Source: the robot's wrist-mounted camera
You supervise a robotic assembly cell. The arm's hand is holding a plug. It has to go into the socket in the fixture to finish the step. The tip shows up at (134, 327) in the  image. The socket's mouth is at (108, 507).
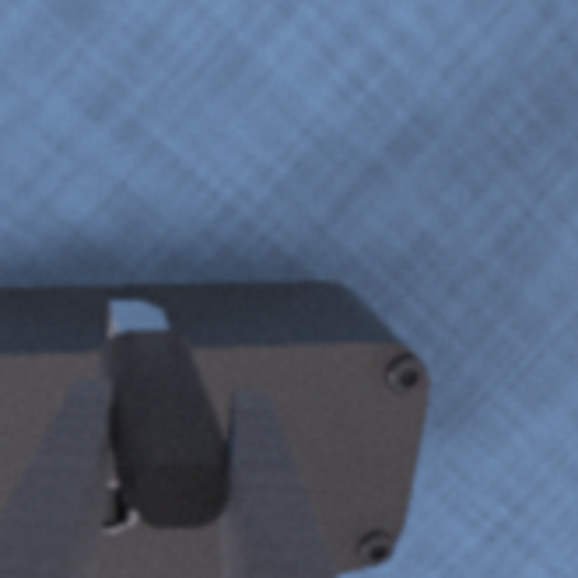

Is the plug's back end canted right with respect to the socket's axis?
No

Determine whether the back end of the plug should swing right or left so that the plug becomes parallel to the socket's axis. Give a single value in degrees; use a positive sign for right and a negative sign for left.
4.8

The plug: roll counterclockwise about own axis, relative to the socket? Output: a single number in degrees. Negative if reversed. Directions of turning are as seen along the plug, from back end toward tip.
0.0

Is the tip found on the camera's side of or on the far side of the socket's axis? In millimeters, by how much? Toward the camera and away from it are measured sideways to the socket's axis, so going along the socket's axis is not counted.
Camera's side, 31.2 mm

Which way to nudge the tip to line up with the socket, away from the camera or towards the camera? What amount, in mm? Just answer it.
Away, 31.2 mm
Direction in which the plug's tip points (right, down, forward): [-0.12, -0.43, 0.90]
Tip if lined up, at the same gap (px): (115, 529)
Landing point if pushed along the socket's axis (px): (126, 310)
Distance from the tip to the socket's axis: 34.1 mm
